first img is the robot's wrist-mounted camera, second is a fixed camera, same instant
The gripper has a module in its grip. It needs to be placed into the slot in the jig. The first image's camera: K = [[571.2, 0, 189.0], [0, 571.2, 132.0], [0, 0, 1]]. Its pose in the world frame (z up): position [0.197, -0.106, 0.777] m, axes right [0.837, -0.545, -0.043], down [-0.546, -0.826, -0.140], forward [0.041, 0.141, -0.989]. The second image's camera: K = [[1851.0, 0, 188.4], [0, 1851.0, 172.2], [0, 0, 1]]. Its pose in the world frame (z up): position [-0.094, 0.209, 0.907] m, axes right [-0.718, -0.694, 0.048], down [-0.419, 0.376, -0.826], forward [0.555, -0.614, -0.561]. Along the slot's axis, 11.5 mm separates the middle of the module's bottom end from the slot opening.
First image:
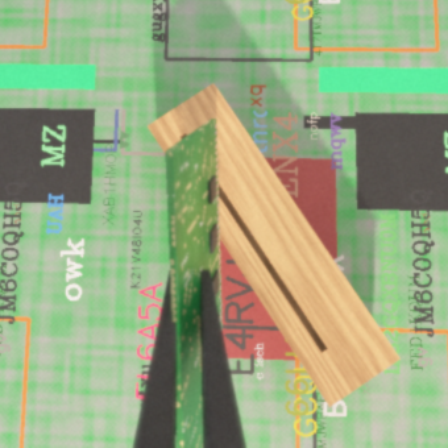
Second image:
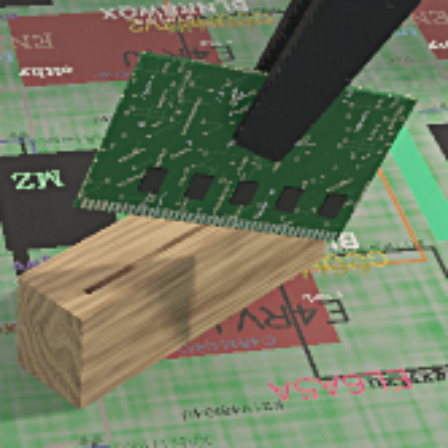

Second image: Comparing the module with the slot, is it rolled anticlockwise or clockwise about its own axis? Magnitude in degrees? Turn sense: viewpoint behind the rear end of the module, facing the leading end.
clockwise, 33.2°
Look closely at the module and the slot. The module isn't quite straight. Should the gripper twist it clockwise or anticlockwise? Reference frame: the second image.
anticlockwise
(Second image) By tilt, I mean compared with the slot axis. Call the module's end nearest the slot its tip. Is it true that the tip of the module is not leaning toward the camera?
Yes
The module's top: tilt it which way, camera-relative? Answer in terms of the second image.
Away from the camera.
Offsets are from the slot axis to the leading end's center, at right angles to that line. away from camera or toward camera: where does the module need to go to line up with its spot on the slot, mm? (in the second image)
away from camera, 10 mm
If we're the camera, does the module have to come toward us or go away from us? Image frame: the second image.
away from us
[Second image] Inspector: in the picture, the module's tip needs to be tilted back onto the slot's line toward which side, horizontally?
Right
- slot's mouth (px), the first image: (251, 239)
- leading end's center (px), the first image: (217, 250)
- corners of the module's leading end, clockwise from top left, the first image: (211, 124), (217, 124), (223, 369), (218, 369)
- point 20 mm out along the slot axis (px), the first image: (255, 242)
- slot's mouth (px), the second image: (188, 234)
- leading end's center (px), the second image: (208, 223)
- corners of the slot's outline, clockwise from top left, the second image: (86, 289), (276, 180), (281, 184), (91, 293)
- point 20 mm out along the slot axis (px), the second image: (191, 178)
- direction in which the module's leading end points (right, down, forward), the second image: [-0.35, 0.72, 0.60]
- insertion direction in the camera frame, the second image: [-0.05, 0.83, 0.56]
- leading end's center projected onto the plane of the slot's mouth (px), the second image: (206, 255)
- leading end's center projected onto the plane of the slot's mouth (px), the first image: (217, 248)
